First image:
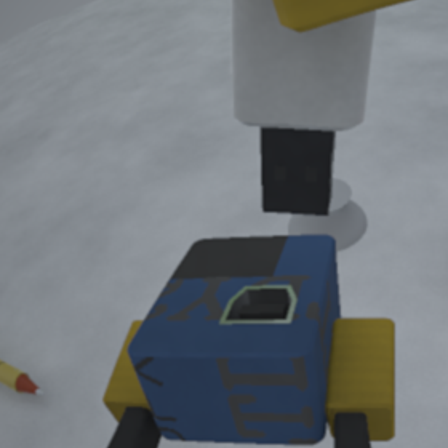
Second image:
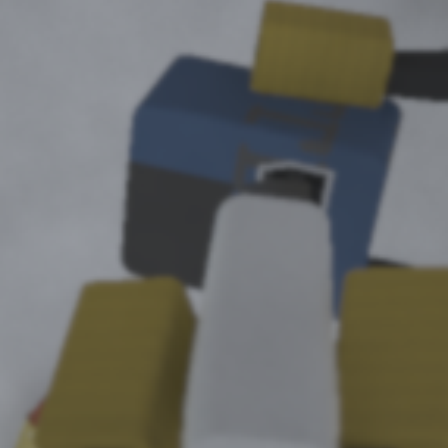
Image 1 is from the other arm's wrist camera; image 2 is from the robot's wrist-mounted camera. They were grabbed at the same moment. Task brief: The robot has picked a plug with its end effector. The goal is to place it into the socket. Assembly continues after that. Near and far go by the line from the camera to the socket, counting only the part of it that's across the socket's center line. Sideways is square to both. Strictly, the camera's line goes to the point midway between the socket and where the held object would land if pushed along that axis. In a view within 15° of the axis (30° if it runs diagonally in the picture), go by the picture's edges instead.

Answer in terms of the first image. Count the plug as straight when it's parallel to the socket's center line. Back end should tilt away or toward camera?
away
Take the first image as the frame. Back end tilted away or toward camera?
toward
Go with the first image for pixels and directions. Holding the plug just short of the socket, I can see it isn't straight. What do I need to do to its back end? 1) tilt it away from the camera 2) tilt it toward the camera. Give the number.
1
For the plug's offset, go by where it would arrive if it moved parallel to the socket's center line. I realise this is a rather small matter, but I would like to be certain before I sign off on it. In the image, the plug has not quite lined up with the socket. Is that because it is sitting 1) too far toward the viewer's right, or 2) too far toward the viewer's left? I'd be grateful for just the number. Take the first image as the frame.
1
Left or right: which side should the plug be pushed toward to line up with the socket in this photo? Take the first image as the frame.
left
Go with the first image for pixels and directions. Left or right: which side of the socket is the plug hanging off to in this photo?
right
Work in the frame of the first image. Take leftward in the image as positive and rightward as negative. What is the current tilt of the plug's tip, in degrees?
5°
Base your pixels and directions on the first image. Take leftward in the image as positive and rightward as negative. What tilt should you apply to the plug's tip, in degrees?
-5°
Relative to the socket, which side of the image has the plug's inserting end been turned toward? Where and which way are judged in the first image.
Left
